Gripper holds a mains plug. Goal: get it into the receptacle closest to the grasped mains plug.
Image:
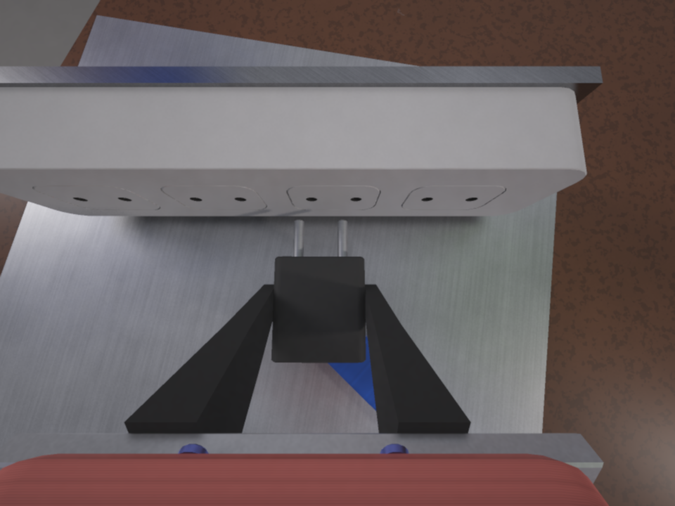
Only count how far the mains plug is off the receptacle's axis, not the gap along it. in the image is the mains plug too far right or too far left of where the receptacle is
too far left

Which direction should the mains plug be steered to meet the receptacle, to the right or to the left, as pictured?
It should be steered to the right.

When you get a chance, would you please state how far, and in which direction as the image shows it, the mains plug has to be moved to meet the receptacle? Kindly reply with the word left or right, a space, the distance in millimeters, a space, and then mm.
right 6 mm

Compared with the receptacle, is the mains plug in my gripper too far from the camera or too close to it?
It's too far from the camera.
